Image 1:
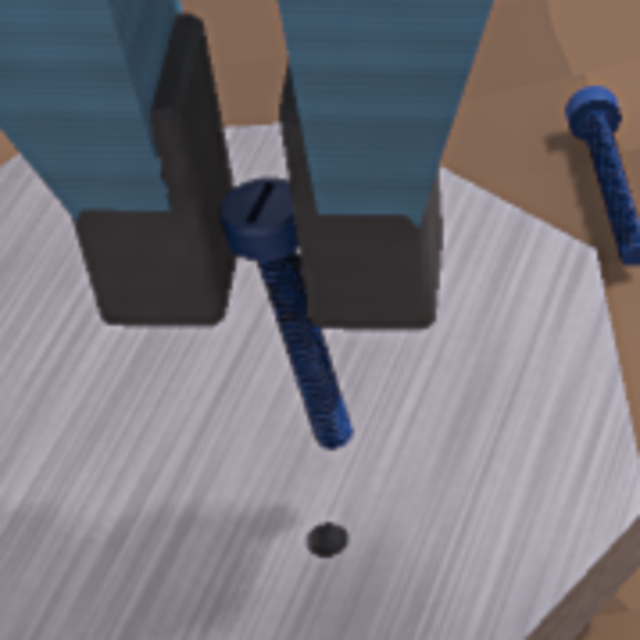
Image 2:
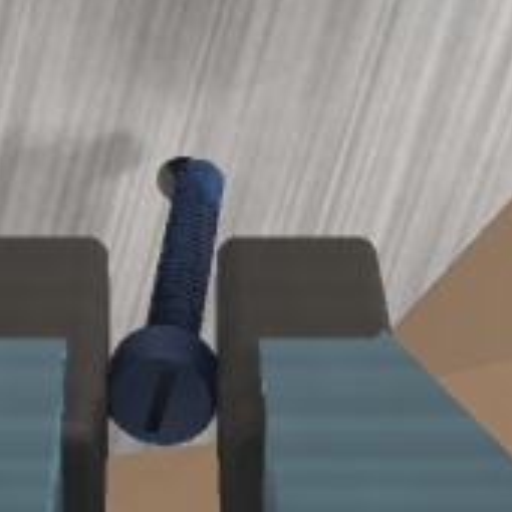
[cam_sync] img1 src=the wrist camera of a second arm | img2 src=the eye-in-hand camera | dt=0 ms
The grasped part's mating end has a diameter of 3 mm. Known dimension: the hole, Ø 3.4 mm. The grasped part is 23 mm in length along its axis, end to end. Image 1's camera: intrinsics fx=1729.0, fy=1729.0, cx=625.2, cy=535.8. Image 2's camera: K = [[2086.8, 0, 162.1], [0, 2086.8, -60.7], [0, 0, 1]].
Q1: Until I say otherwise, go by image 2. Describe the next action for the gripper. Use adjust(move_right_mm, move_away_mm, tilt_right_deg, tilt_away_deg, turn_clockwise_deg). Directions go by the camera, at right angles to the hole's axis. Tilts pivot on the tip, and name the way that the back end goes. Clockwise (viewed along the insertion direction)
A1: adjust(-1.1, 4.2, 6, 1, 0)
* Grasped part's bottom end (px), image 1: [334, 436]
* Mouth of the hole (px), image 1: [327, 540]
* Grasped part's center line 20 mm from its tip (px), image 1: [272, 239]
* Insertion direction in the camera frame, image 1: [-0.03, 0.60, 0.80]
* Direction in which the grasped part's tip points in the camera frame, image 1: [0.08, 0.61, 0.79]
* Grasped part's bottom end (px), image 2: [200, 179]
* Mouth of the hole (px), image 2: [182, 179]
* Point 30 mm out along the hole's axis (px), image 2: [188, 471]
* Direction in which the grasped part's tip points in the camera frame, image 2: [0.10, -0.37, 0.92]
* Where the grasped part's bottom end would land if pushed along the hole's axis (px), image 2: [198, 121]
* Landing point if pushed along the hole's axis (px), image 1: [344, 497]
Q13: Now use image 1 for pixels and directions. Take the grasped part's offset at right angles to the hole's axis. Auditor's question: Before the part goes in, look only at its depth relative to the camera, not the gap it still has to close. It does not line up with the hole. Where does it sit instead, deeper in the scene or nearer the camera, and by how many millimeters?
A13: Deeper in the scene, 3.9 mm
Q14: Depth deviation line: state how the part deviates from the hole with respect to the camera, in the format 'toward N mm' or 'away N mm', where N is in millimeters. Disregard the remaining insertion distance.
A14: away 3.9 mm
